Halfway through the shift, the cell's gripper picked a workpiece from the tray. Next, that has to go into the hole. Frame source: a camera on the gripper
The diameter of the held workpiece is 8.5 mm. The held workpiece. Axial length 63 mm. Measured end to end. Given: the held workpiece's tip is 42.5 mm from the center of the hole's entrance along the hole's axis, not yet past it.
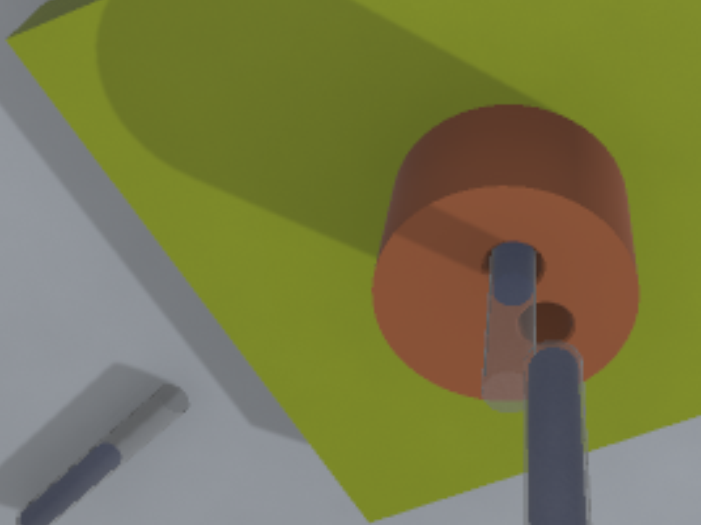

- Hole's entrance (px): (545, 325)
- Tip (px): (553, 358)
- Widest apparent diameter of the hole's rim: 55 px
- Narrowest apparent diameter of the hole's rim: 43 px
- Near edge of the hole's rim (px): (545, 303)
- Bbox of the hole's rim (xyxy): [517, 303, 572, 347]
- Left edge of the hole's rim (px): (517, 326)
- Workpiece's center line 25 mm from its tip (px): (557, 501)
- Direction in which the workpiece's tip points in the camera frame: [-0.06, -0.64, 0.76]
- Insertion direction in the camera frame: [-0.05, -0.54, 0.84]
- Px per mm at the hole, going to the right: 5.2
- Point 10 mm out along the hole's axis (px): (545, 359)
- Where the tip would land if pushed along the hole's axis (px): (551, 206)
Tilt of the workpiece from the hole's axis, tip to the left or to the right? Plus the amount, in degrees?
Left, 1°
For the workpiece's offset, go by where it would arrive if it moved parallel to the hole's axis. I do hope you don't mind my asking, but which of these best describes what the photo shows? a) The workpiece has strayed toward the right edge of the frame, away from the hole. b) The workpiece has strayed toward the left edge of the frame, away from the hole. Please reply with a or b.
a
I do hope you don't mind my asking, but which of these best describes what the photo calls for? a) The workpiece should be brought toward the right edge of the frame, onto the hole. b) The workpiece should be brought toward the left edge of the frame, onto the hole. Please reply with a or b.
b
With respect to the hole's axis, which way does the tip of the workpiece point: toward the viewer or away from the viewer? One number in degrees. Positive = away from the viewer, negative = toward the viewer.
-8
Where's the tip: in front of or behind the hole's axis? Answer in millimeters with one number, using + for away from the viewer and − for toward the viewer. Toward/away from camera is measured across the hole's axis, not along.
-26.7
